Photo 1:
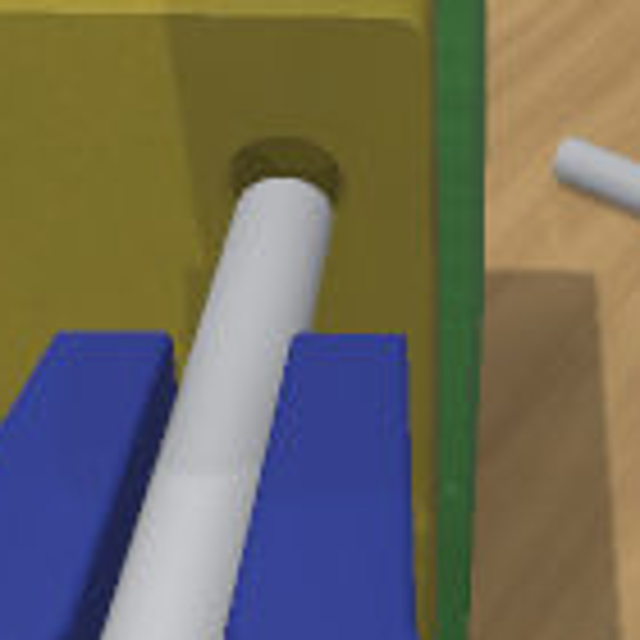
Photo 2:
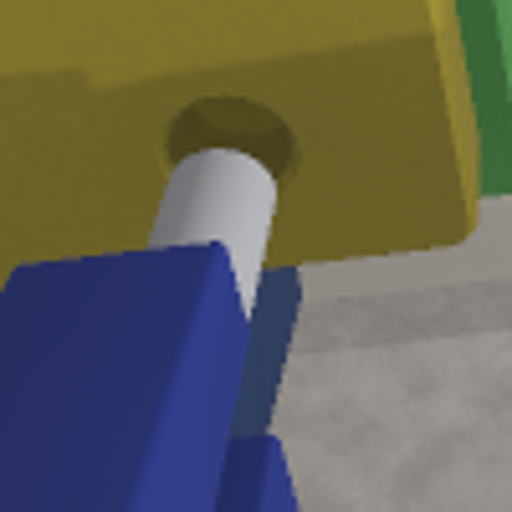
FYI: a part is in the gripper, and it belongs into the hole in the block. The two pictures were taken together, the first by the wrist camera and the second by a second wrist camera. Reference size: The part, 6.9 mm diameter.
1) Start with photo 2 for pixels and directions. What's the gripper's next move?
It's lined up and straight, so push it straight in.
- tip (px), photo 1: (284, 215)
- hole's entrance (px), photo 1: (284, 187)
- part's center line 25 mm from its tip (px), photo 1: (197, 552)
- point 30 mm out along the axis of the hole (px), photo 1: (173, 587)
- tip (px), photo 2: (222, 192)
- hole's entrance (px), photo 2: (228, 153)
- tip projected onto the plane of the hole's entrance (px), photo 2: (230, 160)
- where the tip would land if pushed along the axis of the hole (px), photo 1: (292, 187)
